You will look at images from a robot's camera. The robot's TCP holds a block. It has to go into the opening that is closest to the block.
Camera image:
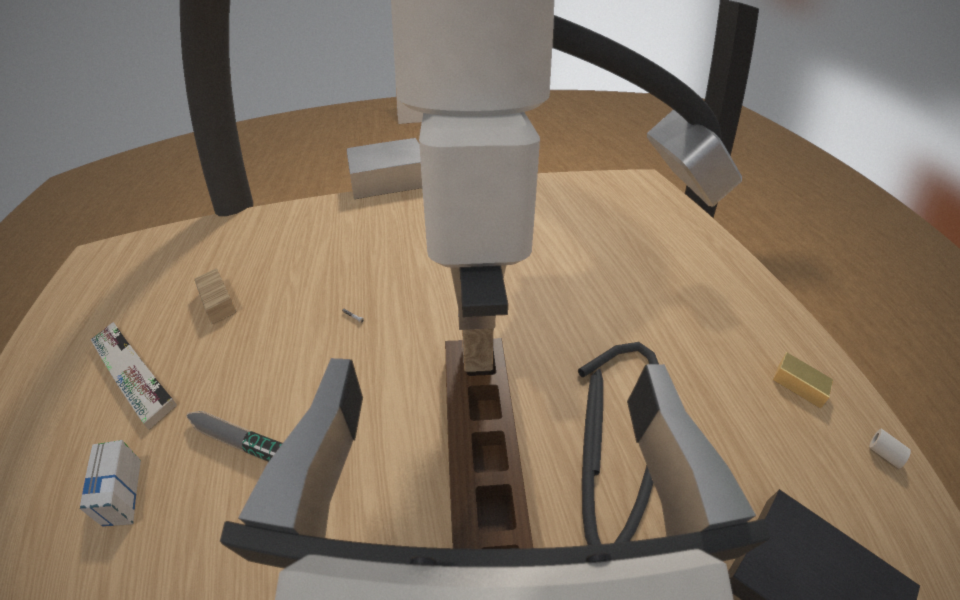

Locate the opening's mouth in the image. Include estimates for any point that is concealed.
[480, 360]

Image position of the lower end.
[477, 357]

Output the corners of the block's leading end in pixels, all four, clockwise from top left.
[464, 345], [487, 343], [491, 370], [465, 371]

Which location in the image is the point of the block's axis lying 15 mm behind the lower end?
[477, 339]

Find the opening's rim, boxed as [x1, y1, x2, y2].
[464, 344, 496, 376]

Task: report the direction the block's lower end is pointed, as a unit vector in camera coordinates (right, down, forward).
[0.00, 0.77, 0.64]

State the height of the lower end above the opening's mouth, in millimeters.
2.5

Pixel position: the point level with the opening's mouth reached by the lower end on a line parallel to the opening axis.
[477, 360]
